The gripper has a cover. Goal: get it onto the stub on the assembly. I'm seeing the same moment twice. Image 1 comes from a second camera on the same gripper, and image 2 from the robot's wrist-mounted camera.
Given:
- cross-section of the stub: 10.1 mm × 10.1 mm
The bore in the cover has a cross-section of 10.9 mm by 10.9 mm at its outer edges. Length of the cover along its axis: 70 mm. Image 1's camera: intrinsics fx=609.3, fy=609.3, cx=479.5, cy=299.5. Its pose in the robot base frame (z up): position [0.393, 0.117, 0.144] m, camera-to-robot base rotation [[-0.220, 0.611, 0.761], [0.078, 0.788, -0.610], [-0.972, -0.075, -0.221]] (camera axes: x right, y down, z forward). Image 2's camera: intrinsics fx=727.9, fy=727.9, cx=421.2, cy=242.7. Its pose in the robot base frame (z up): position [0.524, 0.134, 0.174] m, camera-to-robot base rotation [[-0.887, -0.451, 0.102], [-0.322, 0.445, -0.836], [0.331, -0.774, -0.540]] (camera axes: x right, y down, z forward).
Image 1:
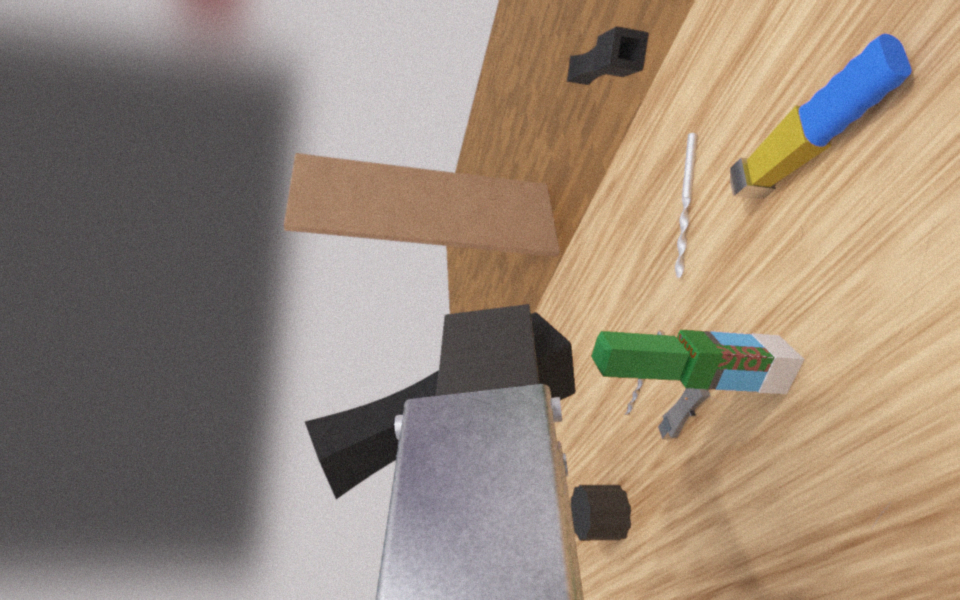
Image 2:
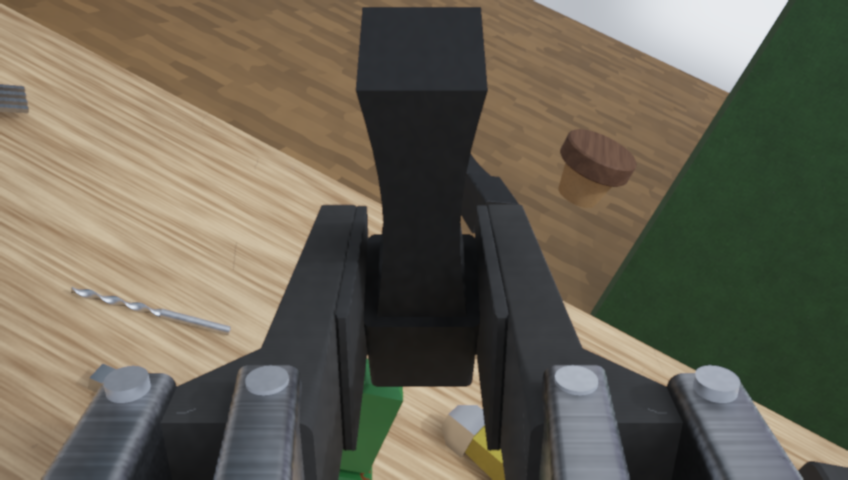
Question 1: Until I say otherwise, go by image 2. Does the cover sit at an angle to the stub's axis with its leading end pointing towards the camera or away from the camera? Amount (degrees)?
23° away
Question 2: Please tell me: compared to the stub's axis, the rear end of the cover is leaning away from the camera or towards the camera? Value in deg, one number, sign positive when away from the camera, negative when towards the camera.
-23
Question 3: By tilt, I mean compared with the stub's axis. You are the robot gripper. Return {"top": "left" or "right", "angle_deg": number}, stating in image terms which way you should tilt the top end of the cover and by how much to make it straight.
{"top": "right", "angle_deg": 13}
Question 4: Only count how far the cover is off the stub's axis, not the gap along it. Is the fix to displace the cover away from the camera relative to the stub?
Yes
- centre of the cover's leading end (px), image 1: [555, 351]
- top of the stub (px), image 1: [597, 353]
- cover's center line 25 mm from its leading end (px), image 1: [478, 387]
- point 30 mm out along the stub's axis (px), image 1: [501, 347]
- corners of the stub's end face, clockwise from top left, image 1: [596, 336], [604, 350], [598, 370], [590, 356]
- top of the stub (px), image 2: [382, 373]
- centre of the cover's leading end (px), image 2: [421, 342]
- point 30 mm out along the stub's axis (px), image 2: [430, 266]
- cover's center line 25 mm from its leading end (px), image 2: [421, 268]
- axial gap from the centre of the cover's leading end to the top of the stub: 15.6 mm
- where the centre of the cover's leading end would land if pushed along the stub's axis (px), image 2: [396, 395]
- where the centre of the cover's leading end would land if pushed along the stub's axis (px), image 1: [606, 354]
